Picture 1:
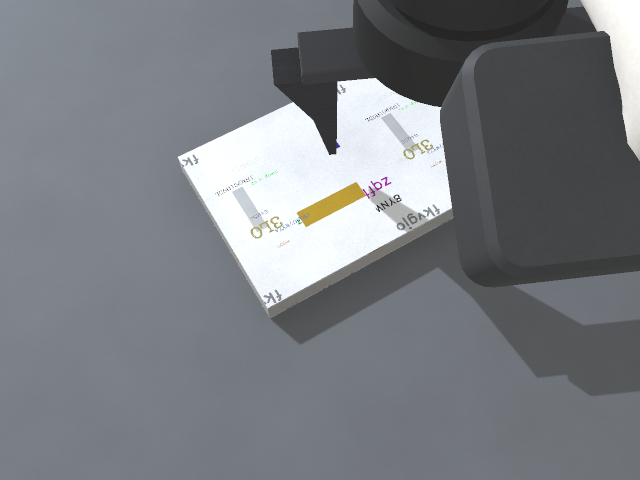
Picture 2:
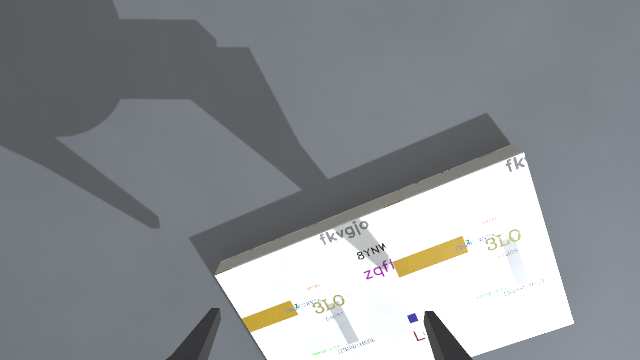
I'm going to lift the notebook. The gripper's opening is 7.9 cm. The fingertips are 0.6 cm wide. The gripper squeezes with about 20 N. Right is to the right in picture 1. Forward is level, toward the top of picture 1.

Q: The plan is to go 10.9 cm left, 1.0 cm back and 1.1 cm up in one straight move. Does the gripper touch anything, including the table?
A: No
